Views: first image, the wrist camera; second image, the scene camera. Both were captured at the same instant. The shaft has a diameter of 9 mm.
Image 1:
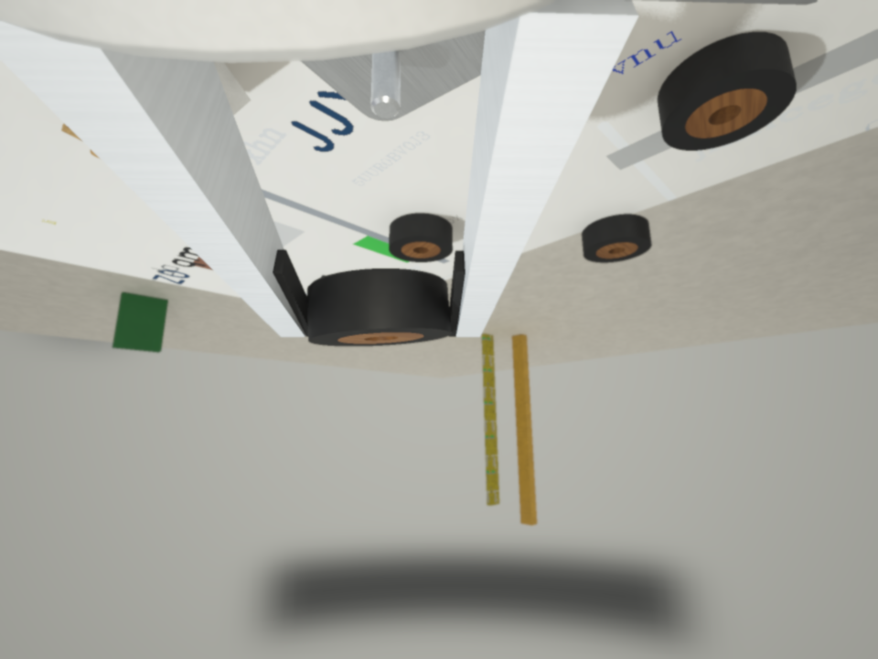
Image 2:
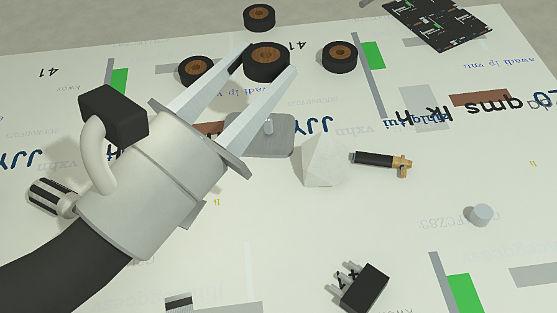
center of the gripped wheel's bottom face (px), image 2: (266, 69)
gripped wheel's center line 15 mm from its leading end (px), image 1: (381, 338)
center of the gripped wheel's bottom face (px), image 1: (378, 286)

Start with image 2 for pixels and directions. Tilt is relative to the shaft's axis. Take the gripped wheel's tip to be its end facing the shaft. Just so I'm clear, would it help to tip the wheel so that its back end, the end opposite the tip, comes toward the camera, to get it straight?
Yes

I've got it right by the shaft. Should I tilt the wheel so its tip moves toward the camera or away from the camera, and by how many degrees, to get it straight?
Tip away from the camera, 6°
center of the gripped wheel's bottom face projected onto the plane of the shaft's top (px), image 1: (382, 118)
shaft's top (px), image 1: (385, 110)

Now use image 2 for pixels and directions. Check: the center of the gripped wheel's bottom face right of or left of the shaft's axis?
right

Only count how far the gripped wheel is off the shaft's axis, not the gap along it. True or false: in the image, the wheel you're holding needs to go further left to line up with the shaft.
True
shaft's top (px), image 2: (267, 116)
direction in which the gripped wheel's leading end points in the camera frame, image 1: [-0.07, -0.99, 0.12]

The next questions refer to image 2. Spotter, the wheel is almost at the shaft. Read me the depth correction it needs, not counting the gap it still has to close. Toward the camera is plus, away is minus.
+1.6 mm

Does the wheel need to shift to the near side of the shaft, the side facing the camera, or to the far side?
near
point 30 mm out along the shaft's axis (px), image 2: (265, 93)

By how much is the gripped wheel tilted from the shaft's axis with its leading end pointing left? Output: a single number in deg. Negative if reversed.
1
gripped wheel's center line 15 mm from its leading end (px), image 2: (265, 54)
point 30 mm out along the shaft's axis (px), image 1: (383, 197)
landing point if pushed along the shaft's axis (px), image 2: (270, 115)
